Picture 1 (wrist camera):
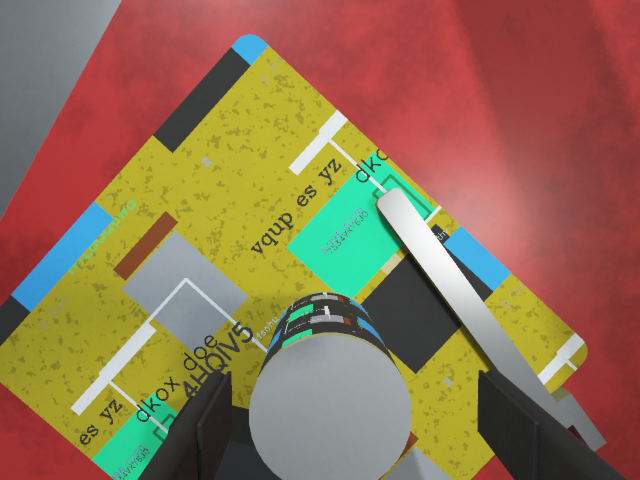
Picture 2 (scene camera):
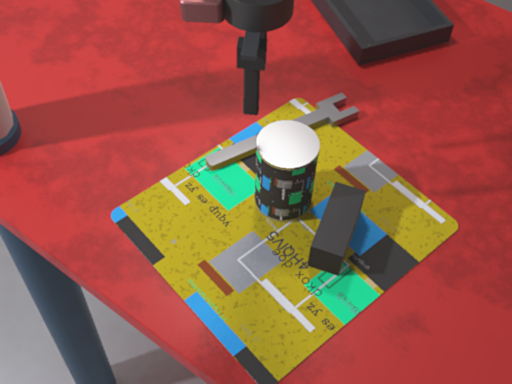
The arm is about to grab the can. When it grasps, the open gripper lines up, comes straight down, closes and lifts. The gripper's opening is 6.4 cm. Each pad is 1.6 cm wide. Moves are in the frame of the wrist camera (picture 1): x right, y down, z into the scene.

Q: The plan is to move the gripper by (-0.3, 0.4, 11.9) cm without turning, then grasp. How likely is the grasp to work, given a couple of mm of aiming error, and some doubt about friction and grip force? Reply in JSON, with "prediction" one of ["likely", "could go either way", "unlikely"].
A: {"prediction": "unlikely"}

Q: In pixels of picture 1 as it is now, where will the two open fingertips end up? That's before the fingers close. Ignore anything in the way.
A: (273, 324) and (390, 323)

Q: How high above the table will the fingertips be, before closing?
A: 6.8 cm

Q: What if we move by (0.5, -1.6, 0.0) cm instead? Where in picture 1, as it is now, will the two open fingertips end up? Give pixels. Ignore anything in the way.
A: (251, 338) and (497, 337)
